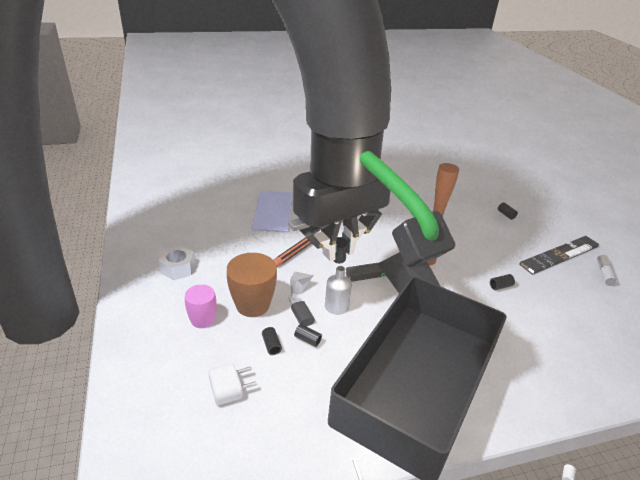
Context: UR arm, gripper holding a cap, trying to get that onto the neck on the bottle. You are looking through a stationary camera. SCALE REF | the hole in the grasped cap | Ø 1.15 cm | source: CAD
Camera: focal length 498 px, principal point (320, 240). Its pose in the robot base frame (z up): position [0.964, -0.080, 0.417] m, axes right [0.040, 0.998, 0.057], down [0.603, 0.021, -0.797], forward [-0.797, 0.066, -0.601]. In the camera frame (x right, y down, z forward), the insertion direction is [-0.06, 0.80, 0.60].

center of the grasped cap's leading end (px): (339, 258)
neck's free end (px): (340, 268)
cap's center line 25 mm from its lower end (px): (340, 243)
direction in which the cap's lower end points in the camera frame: [-0.01, 0.67, 0.74]
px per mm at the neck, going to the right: 0.9
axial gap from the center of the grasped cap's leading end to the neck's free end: 11.0 mm
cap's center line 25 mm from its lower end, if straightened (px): (340, 240)
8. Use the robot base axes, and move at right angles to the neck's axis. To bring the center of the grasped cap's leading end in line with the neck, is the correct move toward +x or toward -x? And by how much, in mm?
+x, 4.5 mm
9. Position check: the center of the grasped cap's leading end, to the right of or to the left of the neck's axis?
left
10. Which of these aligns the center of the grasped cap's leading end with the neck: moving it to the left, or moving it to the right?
right
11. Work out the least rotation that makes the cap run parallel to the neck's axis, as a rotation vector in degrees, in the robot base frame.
[-3, -11, 0]
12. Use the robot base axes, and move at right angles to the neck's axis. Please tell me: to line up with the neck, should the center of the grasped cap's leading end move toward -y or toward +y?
+y
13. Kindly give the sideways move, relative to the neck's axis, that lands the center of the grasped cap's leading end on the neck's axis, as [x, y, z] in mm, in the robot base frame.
[4.5, 2.5, 0.0]
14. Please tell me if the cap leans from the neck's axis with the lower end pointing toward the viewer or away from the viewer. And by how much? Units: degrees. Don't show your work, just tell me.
away, 11 deg
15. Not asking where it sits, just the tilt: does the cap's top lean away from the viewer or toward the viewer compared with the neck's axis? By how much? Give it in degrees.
toward, 11 deg
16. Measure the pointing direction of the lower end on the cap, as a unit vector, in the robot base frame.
[-0.19, 0.05, -0.98]
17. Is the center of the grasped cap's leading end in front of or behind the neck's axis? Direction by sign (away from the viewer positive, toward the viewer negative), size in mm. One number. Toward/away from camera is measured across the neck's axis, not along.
4.1
